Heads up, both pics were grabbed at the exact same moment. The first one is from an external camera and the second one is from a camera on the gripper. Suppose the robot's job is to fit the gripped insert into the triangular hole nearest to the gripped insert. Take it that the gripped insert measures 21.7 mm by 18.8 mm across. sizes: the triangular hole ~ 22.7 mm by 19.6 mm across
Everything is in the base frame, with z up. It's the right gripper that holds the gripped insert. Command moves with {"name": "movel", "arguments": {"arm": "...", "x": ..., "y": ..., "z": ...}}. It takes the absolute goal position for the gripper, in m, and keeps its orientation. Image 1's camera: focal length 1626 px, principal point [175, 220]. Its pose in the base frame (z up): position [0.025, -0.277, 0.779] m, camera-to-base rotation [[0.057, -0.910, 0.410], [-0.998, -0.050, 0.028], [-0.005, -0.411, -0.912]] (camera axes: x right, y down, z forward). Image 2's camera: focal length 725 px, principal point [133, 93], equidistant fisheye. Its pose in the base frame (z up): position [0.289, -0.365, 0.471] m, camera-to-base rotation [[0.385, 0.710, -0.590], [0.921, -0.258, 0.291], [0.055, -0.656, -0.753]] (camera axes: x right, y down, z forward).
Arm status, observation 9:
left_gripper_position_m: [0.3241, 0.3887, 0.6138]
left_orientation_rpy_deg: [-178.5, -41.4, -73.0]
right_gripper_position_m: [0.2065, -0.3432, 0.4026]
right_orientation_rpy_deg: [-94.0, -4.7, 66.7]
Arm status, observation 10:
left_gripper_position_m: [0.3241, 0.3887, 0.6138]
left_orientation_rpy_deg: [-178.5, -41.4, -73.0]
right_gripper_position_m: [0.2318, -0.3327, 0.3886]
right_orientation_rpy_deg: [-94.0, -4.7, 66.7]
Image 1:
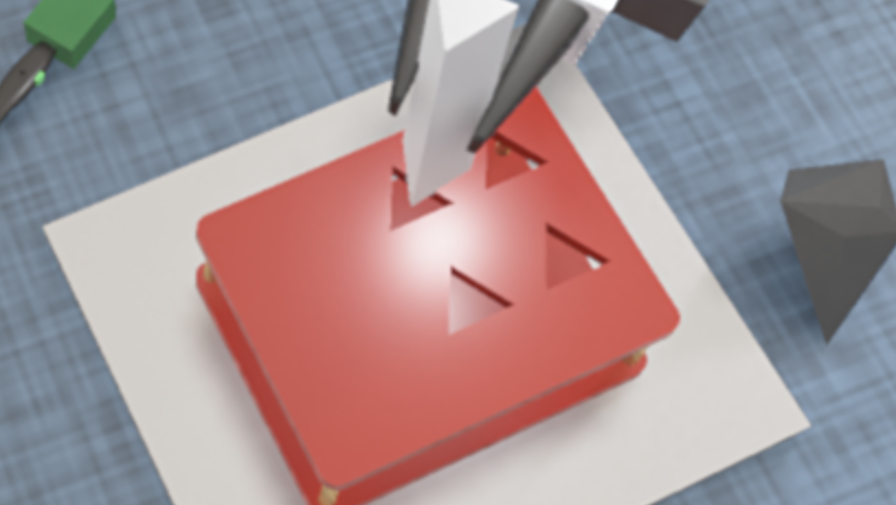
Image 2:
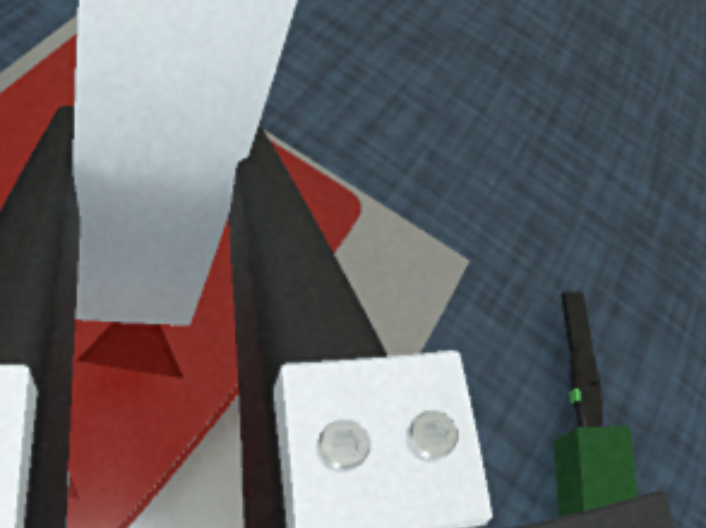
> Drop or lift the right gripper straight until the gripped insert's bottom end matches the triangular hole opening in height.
{"name": "movel", "arguments": {"arm": "right", "x": 0.2318, "y": -0.3327, "z": 0.3656}}

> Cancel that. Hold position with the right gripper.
{"name": "movel", "arguments": {"arm": "right", "x": 0.2318, "y": -0.3327, "z": 0.3886}}
